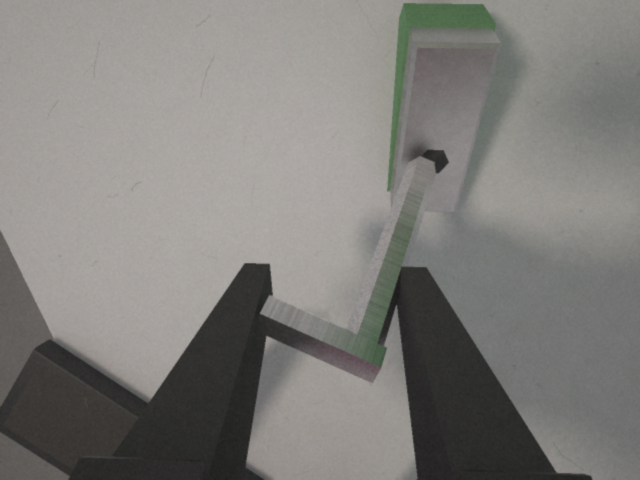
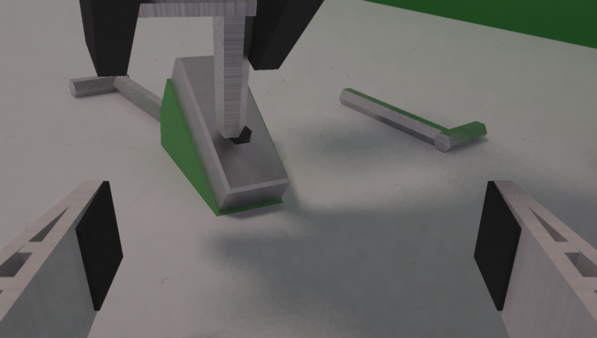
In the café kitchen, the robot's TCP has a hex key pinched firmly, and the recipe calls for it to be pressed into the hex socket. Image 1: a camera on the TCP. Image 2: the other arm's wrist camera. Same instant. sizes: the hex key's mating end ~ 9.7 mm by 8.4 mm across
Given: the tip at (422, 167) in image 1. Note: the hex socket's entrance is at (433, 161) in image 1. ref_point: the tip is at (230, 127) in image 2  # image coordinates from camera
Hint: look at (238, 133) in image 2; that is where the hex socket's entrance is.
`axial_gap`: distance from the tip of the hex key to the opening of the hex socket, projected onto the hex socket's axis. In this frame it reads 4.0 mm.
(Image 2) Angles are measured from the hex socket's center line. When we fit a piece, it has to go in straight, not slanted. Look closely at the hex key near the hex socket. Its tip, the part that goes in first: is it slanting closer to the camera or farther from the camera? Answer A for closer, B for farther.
B
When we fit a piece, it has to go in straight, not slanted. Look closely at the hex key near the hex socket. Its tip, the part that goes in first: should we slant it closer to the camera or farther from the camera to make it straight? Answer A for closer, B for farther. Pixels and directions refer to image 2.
A
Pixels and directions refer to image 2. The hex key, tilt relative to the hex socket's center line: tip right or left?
right
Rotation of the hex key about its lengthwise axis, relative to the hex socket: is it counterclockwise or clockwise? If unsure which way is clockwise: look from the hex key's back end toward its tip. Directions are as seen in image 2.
clockwise
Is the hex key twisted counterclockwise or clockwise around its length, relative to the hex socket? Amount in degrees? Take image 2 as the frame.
clockwise, 14°
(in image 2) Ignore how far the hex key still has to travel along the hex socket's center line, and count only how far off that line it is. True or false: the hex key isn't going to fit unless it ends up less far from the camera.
False
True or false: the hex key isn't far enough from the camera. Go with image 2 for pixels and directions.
True
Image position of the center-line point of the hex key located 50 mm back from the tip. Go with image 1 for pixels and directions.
(381, 289)
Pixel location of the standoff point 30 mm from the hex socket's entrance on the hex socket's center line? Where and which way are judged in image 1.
(444, 220)
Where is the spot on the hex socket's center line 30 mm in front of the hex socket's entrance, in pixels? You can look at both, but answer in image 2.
(262, 76)
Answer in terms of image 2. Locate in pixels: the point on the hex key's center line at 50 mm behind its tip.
(232, 42)
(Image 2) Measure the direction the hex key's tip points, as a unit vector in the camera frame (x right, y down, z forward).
[-0.12, 0.37, 0.92]
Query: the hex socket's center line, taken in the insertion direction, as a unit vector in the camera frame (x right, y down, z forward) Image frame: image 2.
[-0.33, 0.53, 0.78]
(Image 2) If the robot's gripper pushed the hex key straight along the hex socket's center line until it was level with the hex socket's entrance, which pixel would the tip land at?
(227, 133)
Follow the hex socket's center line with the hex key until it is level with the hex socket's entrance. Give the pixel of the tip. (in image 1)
(421, 160)
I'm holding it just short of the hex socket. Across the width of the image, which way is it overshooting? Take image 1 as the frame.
To the left.
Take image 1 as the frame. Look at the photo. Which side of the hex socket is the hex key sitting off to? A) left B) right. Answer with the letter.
A
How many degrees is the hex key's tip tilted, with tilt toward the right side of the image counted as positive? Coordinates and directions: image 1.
17°
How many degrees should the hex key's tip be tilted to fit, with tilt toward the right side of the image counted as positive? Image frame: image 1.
-17°
